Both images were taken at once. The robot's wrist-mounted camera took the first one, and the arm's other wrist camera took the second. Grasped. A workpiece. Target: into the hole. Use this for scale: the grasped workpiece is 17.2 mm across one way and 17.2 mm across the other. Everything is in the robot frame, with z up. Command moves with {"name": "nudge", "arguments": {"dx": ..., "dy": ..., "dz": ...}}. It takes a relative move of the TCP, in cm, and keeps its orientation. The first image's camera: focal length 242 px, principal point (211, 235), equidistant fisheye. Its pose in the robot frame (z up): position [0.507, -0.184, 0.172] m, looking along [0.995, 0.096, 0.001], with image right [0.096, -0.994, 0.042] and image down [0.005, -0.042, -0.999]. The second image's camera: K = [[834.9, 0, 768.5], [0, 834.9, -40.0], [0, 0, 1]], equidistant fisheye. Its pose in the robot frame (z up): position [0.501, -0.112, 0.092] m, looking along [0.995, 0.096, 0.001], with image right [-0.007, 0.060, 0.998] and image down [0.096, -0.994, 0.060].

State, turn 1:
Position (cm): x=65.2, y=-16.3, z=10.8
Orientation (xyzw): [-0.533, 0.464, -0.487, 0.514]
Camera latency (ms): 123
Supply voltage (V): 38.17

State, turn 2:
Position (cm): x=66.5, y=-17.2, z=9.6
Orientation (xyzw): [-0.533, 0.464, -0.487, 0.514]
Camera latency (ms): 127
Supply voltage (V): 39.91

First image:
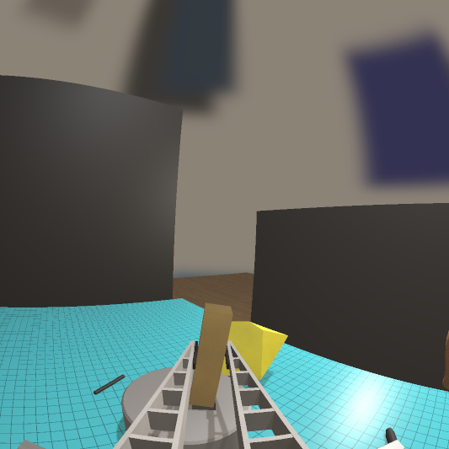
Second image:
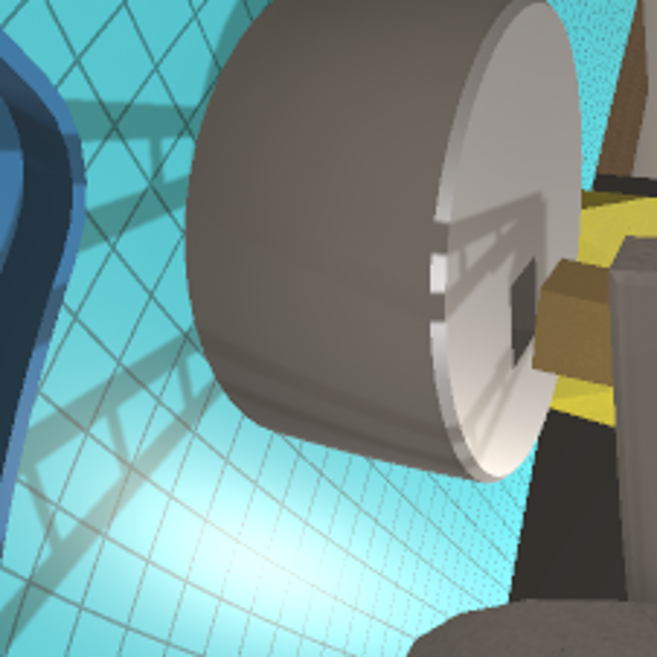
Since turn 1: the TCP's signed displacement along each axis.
x=1.3, y=-0.9, z=-1.2
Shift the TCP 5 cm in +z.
{"name": "nudge", "arguments": {"dx": 0.0, "dy": 0.0, "dz": 5.0}}
